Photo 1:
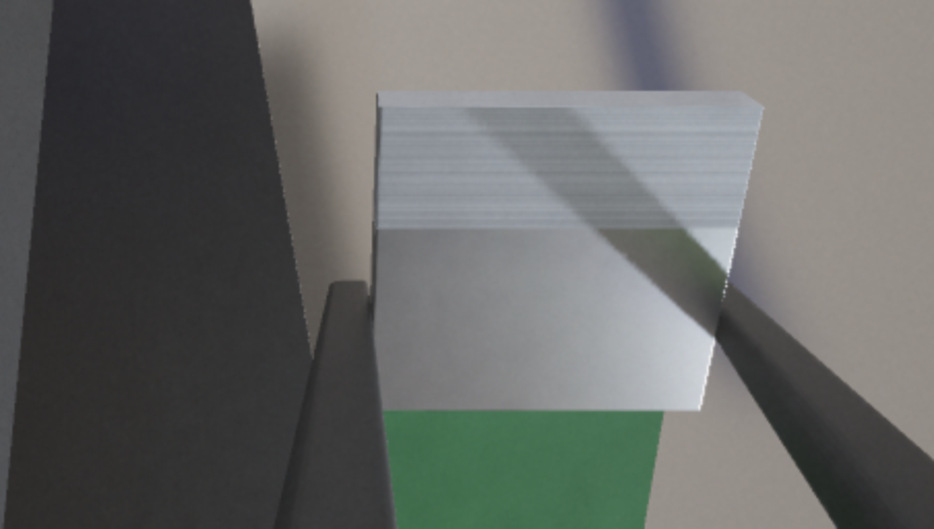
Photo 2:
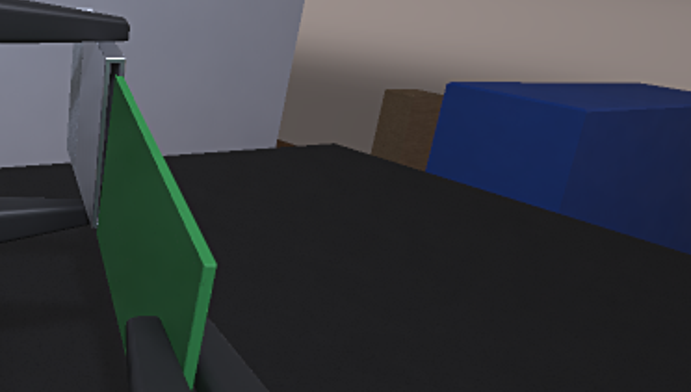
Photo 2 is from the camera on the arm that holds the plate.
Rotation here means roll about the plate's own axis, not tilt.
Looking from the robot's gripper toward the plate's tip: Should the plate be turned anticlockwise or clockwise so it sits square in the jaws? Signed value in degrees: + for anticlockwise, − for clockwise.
2

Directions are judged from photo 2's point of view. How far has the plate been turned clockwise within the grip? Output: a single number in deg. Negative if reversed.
2
